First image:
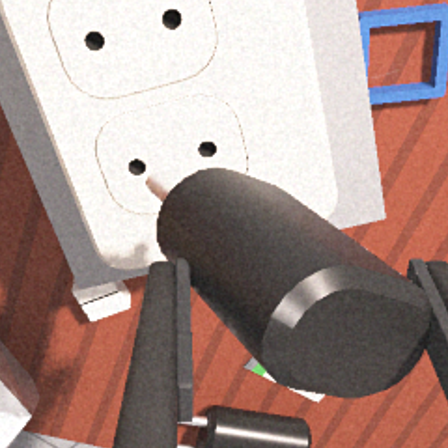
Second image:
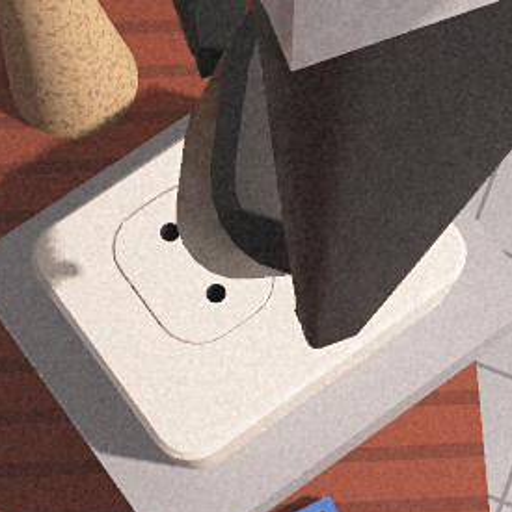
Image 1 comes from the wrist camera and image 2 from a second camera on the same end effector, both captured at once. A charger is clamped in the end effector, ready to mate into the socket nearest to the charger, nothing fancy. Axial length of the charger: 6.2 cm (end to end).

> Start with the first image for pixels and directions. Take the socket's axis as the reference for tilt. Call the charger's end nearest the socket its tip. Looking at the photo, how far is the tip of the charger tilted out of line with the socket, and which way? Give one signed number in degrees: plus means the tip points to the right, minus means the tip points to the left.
-23°
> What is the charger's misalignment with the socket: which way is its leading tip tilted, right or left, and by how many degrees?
Left, 23 degrees
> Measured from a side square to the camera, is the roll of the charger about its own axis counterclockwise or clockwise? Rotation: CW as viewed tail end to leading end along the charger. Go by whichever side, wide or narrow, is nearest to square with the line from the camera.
counterclockwise
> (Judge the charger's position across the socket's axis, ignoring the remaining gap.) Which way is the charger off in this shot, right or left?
It's off to the right.
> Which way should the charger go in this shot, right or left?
It should go left.
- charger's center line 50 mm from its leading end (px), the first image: x=316, y=305
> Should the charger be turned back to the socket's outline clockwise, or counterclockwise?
counterclockwise
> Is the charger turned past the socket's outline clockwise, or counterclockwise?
clockwise
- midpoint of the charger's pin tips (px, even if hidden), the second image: x=226, y=195
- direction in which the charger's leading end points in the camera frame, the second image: [-0.22, -0.18, 0.96]
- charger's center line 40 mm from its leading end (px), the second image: x=270, y=162
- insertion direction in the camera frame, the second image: [0.00, 0.16, 0.99]
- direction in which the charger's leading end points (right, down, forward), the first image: [-0.39, -0.45, 0.80]
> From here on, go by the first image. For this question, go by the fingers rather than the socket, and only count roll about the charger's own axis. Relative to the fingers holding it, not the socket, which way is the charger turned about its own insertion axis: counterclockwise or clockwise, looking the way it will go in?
Clockwise
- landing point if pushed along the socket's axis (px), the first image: x=186, y=125
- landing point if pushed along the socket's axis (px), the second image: x=234, y=263
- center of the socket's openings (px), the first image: x=172, y=158
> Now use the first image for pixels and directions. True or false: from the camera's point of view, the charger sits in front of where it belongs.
True
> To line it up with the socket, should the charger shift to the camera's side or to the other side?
the other side
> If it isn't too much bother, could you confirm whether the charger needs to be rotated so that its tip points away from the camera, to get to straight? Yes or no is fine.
No
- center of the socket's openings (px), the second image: x=192, y=262
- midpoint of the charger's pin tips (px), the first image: x=191, y=192
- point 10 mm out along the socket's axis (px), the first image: x=172, y=176
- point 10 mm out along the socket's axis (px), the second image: x=188, y=245
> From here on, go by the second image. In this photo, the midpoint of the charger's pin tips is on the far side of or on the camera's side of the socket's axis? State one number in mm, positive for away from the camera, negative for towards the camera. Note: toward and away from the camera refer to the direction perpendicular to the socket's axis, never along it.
-2.1
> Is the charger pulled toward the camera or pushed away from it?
pulled
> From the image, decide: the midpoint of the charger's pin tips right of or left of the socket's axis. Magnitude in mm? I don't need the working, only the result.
right, 9.6 mm
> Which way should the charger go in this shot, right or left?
It should go left.
